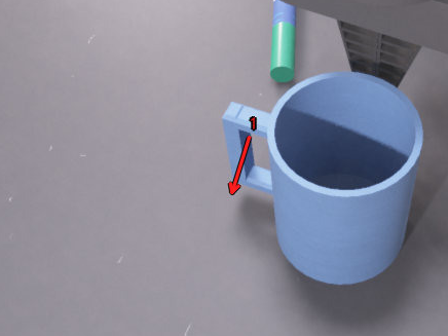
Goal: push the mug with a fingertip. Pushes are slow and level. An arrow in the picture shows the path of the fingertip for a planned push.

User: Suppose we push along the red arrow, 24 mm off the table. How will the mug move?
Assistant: It slides, and turns counterclockwise by about 25° (seen from above).
